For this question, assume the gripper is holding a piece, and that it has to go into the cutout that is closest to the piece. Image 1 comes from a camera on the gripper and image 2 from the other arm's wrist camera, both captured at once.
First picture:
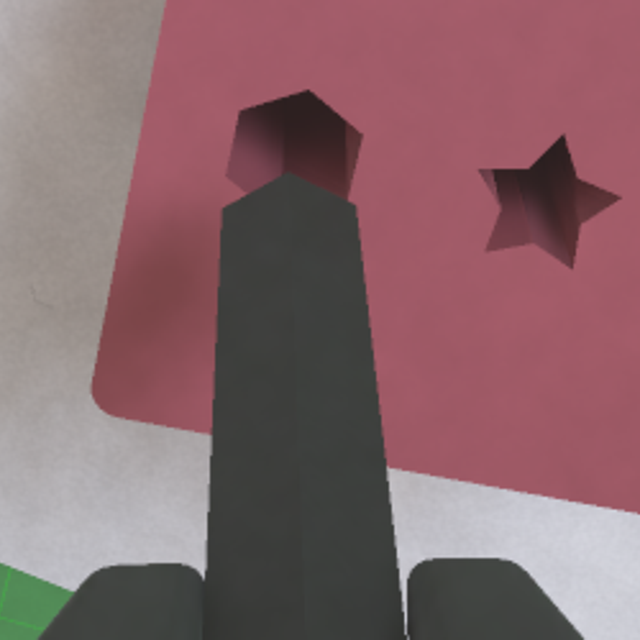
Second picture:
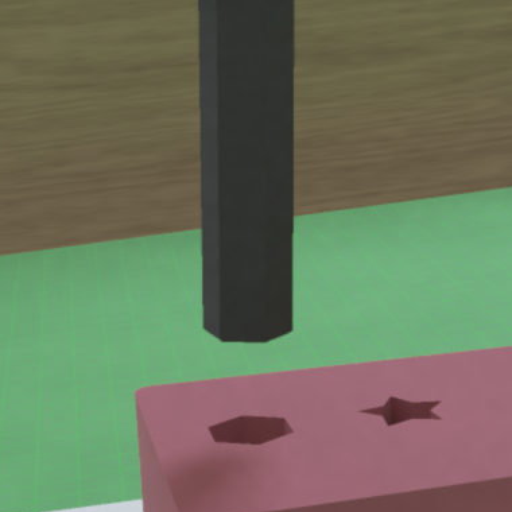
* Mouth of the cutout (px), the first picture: (294, 155)
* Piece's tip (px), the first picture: (289, 239)
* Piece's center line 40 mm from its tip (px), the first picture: (301, 572)
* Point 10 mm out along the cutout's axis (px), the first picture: (291, 205)
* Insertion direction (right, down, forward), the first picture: [0.00, -0.32, 0.95]
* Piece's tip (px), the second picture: (247, 332)
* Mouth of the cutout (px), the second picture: (250, 429)
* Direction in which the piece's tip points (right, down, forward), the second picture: [-0.04, 0.97, 0.26]
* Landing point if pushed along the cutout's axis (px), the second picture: (252, 432)
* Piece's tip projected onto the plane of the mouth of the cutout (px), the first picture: (292, 167)

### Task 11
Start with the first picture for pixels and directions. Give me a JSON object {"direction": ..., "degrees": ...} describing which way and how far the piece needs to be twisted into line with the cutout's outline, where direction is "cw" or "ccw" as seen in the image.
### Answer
{"direction": "cw", "degrees": 13}

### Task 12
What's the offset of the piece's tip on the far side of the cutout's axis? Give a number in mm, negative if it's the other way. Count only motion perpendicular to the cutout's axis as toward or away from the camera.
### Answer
1

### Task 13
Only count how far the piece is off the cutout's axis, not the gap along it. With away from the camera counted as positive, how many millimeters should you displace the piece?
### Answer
-1 mm

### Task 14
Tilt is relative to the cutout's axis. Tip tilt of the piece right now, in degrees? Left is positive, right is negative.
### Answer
+2°

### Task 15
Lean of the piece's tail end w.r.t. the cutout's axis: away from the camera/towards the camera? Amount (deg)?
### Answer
Away, 1 degree
